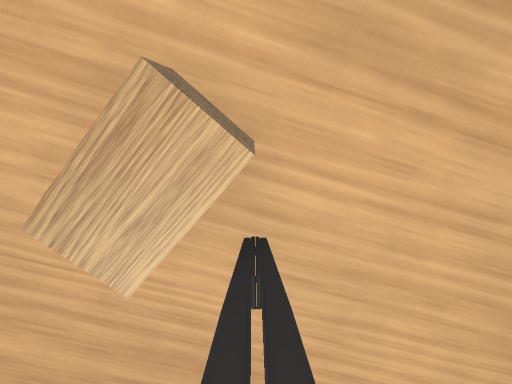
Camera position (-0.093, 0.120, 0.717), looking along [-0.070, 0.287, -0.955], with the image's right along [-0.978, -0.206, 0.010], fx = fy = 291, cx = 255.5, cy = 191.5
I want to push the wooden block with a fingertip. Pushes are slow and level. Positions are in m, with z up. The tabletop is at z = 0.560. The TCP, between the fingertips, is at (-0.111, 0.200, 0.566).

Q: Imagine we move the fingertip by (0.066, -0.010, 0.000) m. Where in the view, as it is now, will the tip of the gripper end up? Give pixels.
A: (142, 213)

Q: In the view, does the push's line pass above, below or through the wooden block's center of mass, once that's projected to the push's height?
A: Below it

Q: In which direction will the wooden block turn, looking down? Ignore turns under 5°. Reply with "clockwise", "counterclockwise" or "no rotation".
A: clockwise

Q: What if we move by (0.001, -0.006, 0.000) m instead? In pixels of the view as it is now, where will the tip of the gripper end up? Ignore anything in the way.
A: (256, 240)

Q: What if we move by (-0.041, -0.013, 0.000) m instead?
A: (330, 242)
